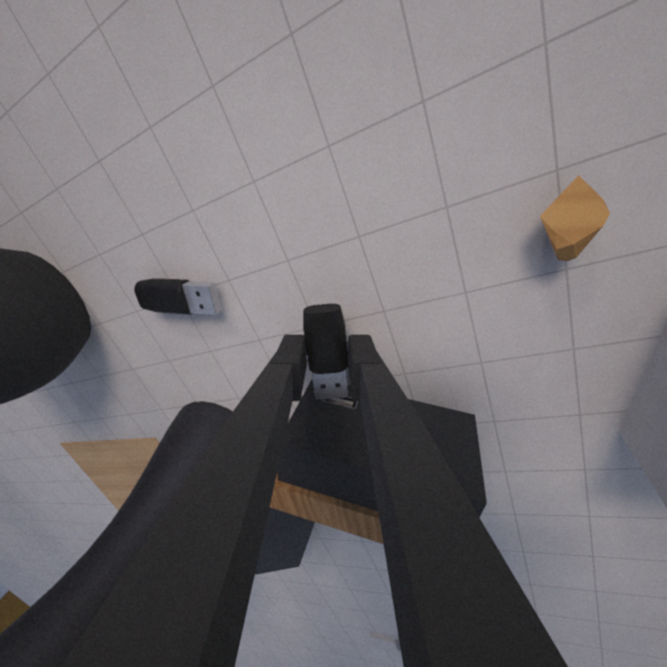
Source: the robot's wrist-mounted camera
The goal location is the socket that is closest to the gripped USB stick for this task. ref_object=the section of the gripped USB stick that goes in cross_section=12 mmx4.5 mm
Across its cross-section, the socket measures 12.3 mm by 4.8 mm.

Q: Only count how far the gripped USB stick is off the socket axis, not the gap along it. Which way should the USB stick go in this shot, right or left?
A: It should go right.

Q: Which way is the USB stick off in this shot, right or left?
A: It's off to the left.

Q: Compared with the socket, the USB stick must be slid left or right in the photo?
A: Right

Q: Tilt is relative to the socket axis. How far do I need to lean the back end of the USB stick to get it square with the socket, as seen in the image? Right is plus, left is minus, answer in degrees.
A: 10°

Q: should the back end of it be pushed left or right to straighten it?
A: right

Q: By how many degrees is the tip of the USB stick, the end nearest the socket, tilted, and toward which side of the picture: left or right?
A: 10° to the right

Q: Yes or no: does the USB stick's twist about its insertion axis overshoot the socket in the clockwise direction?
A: No

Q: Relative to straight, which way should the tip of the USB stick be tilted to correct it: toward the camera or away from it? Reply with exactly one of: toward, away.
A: away

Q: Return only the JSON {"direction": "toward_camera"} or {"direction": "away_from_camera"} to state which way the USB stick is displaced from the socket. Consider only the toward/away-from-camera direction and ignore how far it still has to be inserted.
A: {"direction": "toward_camera"}

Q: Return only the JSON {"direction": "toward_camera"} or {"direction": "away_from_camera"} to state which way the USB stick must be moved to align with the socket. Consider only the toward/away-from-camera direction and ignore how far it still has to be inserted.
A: {"direction": "away_from_camera"}
